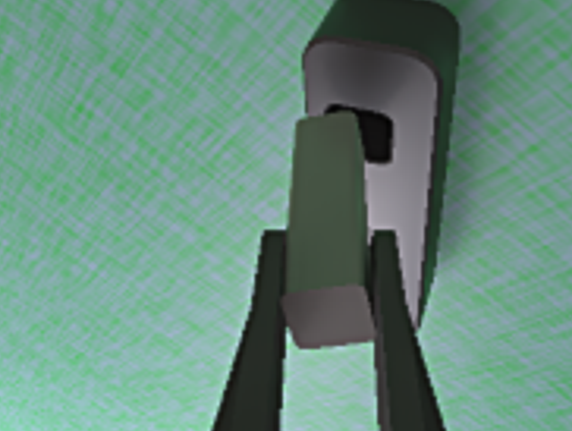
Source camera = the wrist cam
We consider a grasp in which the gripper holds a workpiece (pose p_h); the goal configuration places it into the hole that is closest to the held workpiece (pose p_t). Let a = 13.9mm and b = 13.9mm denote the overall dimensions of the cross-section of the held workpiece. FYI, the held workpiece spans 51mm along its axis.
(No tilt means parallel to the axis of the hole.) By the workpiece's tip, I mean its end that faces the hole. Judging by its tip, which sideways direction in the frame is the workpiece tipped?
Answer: Left
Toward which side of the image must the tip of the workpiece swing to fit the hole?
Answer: Right
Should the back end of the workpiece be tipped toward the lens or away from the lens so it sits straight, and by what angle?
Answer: Away from the lens, 15°
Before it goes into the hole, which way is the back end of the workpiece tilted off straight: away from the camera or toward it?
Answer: The back end is tilted 15° toward the camera.
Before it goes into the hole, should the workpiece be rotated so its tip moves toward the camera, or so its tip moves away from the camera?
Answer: It should be rotated so its tip moves toward the camera.
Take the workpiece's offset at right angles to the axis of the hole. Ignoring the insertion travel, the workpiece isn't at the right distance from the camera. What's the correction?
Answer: Move it farther from the camera.
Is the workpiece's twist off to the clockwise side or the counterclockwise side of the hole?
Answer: counterclockwise
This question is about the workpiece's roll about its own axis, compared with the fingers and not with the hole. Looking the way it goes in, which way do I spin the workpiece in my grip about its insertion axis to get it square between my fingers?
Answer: Clockwise
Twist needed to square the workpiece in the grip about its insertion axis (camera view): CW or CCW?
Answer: CW
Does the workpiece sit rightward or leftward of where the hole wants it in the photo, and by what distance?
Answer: Leftward, 5.5 mm
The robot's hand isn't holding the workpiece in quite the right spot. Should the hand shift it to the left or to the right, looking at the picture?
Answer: It should shift it to the right.
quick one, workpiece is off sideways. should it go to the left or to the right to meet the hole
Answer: to the right
